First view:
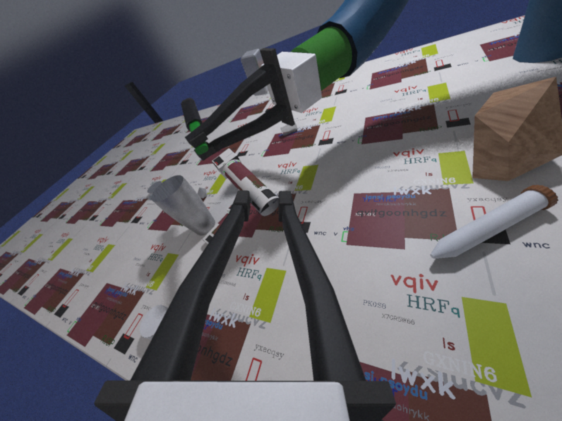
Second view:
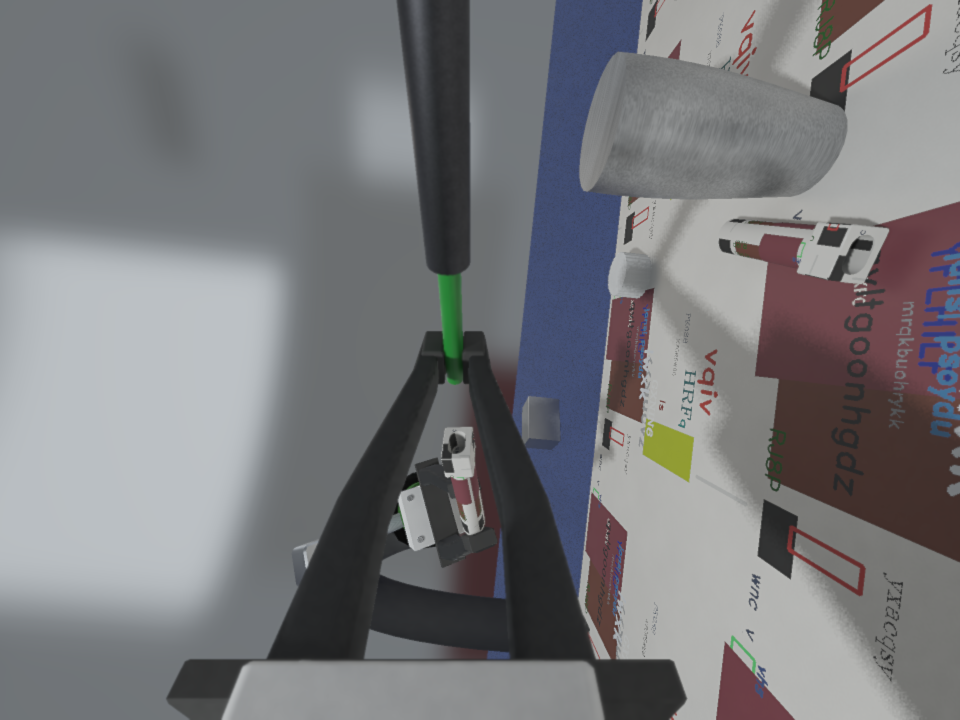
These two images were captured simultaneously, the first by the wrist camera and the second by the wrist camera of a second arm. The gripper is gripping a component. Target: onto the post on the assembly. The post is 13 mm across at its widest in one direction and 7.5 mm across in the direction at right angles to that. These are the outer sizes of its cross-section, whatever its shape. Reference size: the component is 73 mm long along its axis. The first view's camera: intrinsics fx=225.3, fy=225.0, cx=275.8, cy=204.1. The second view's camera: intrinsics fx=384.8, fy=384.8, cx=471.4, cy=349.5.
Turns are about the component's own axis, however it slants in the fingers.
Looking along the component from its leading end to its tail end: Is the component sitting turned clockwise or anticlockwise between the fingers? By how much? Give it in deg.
Clockwise, 20°
